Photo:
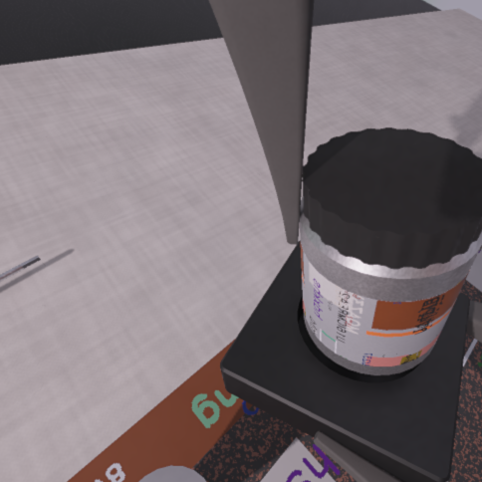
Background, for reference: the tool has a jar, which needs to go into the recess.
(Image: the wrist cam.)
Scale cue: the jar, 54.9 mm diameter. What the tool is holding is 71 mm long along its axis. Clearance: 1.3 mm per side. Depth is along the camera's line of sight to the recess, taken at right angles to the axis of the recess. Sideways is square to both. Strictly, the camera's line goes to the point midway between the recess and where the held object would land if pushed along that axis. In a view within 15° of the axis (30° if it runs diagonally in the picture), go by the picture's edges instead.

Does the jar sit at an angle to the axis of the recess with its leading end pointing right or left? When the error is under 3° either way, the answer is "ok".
Right
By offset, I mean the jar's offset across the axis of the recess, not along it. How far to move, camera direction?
2 mm away from the camera.
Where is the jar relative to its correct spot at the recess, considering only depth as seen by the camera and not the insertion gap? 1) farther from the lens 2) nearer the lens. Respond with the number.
2
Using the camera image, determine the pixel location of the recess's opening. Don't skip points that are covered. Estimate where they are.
(362, 317)
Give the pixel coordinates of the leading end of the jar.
(368, 313)
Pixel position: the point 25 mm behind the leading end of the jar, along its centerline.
(375, 275)
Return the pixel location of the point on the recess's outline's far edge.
(377, 272)
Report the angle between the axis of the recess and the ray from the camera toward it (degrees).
35
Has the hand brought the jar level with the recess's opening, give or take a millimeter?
No
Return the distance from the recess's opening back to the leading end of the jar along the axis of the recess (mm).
7
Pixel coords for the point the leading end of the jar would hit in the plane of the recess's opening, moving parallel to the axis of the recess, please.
(365, 322)
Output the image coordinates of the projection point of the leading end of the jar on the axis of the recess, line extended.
(365, 309)
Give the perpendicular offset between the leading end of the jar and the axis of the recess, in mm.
3
